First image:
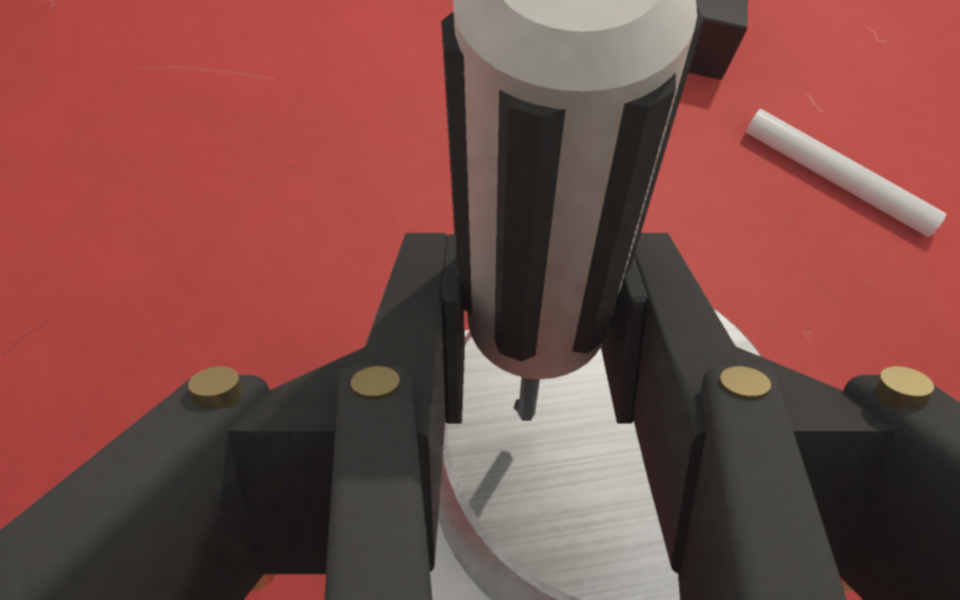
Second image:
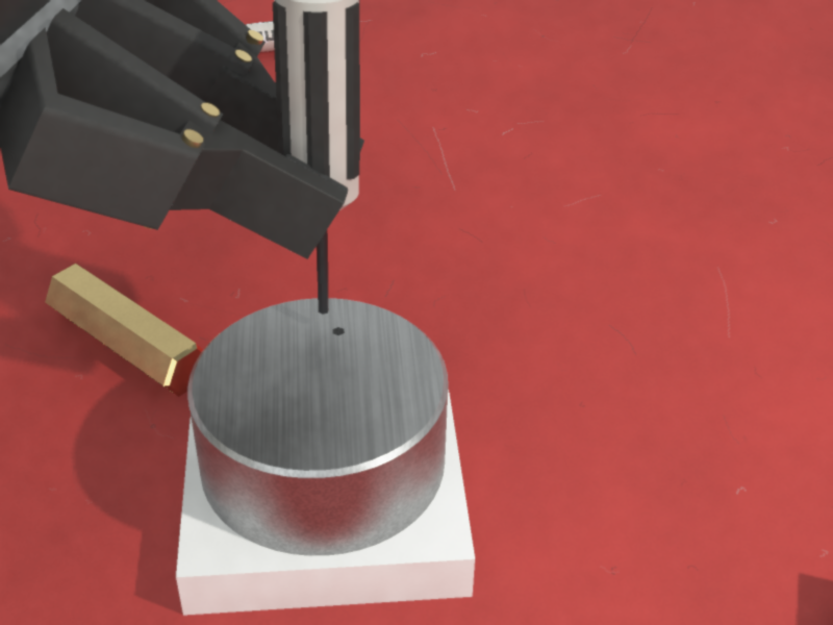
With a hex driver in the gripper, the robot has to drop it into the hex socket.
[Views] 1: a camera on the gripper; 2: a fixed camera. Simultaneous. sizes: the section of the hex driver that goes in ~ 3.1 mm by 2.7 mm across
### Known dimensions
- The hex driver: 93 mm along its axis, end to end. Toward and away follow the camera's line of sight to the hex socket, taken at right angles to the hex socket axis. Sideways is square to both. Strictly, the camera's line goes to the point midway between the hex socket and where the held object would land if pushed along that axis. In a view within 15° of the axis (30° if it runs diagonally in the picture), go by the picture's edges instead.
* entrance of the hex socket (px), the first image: (522, 406)
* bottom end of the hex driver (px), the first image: (526, 414)
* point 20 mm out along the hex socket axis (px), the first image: (540, 361)
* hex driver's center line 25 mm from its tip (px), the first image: (533, 352)
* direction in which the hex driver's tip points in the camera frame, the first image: [0.00, 0.49, 0.87]
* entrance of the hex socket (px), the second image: (338, 331)
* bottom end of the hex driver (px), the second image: (323, 311)
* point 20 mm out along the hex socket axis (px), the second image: (336, 274)
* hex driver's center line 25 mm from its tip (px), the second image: (321, 232)
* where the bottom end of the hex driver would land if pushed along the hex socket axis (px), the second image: (324, 329)
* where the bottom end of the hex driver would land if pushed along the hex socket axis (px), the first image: (521, 426)
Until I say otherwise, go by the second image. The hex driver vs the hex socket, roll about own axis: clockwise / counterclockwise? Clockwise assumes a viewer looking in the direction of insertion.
clockwise
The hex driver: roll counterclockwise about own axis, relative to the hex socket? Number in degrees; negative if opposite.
-10.8
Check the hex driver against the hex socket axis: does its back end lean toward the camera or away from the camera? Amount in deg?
6.3 degrees away
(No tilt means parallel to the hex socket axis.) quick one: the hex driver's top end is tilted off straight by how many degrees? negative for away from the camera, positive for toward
-6.3°
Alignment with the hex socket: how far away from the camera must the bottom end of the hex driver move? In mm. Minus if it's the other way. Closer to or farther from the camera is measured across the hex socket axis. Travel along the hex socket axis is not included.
-1.2
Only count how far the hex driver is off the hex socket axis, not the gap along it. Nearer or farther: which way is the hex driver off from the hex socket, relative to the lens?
Farther
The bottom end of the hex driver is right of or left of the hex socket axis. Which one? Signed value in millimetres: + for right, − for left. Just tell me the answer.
-3.9
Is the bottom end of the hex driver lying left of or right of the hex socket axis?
left
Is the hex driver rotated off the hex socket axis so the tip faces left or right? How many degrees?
1.3 degrees left
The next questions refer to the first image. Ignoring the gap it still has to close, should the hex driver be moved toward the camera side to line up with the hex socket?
No
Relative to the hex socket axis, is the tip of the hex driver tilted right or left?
right
